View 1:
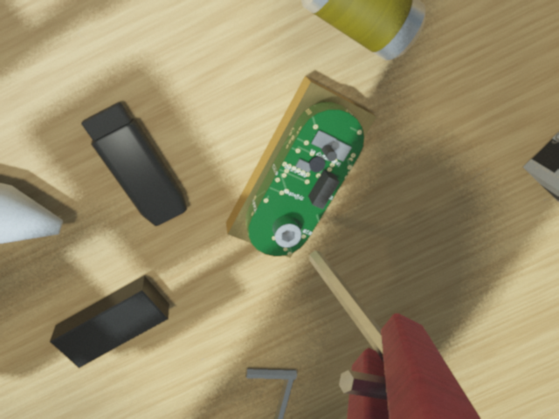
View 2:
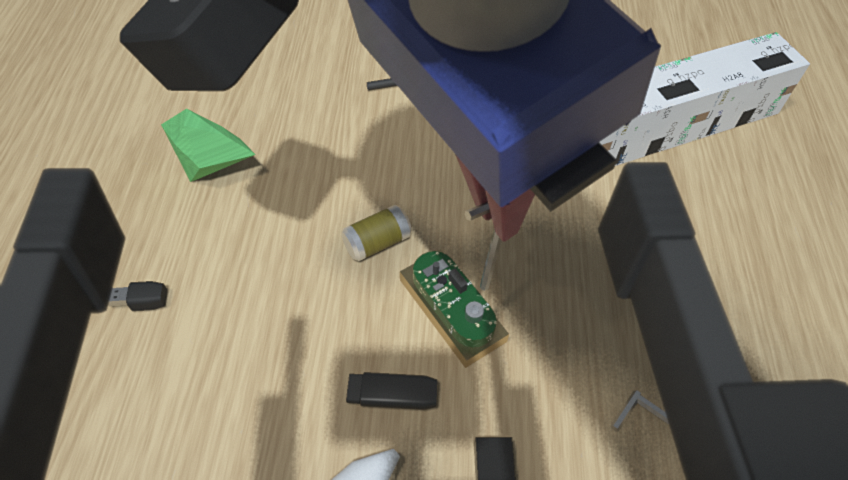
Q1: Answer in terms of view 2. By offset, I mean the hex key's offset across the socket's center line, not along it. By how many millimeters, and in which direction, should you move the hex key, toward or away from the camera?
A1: 6.0 mm toward the camera

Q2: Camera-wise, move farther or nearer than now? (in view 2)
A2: Nearer

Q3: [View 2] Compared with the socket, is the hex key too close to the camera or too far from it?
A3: Too far

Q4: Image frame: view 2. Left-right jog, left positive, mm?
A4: 2.5 mm

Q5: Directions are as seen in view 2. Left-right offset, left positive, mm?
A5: -2.5 mm

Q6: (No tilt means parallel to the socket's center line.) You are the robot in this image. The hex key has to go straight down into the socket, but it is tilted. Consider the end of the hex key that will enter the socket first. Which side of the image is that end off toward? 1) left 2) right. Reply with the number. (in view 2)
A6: 1

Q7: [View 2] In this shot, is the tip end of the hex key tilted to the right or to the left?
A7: It's tilted to the left.

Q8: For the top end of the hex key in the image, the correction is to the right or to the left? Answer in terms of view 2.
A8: left

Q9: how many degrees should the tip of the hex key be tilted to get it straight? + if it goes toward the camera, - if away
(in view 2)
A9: -9°
